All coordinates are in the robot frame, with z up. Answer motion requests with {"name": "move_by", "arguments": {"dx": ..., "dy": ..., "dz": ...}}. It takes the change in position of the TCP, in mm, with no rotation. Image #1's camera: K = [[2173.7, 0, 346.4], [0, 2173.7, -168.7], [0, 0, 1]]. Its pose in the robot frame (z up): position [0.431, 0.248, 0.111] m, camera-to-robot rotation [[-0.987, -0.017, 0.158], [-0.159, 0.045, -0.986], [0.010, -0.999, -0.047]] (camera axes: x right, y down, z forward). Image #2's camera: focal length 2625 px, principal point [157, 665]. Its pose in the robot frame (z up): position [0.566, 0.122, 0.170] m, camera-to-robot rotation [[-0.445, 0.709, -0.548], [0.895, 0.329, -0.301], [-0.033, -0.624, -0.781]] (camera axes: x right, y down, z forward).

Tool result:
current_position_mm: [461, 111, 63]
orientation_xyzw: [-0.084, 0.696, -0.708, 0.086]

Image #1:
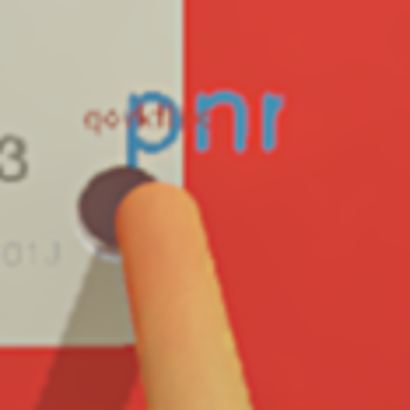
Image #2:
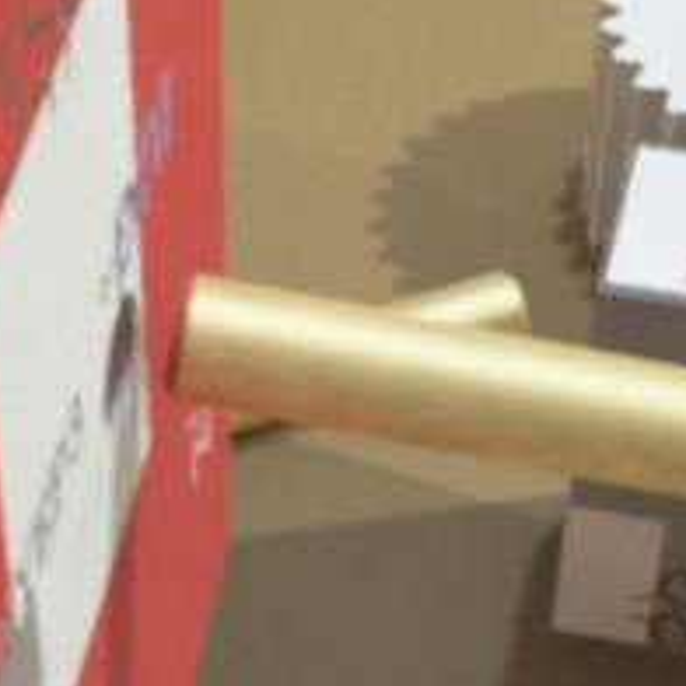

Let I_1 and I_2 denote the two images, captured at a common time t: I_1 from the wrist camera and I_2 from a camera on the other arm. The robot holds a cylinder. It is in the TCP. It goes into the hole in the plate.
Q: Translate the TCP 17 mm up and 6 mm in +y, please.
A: {"name": "move_by", "arguments": {"dx": 0, "dy": 6, "dz": 17}}
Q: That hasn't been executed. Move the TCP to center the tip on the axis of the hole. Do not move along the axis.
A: {"name": "move_by", "arguments": {"dx": 3, "dy": 1, "dz": 0}}
